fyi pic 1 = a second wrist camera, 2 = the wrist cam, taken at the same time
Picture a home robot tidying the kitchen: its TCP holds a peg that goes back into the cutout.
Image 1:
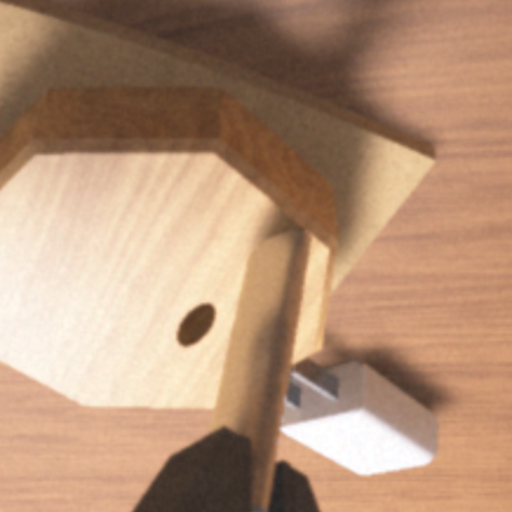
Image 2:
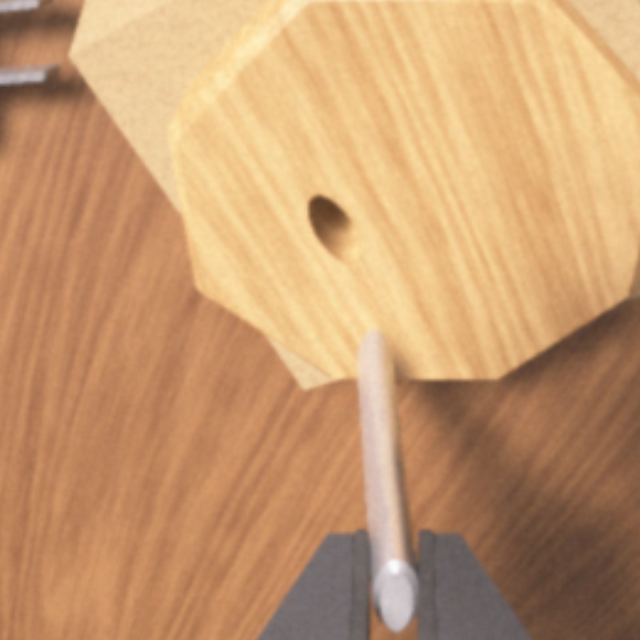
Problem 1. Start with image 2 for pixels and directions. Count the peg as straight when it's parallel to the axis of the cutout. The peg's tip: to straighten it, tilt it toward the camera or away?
Toward, by 9°.

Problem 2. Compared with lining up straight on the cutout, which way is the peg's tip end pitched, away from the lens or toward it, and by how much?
Away from the lens, 9°

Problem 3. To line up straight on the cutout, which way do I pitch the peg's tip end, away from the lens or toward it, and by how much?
Toward the lens, 9°

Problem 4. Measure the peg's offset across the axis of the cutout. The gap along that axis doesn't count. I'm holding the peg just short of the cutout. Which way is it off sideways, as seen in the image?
Right.

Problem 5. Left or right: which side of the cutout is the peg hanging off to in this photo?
right

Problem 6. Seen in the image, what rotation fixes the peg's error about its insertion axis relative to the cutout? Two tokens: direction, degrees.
anticlockwise 23

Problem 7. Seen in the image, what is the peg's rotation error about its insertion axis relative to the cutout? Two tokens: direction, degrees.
clockwise 23

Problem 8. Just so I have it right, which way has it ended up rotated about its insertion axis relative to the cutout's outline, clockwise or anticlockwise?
Clockwise

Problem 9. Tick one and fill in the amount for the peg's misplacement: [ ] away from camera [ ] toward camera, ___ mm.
Away from camera, 24.4 mm

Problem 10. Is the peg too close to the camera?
No.

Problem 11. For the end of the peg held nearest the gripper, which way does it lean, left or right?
right

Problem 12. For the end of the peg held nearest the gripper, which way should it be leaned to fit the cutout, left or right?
left

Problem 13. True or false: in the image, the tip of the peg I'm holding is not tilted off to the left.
False
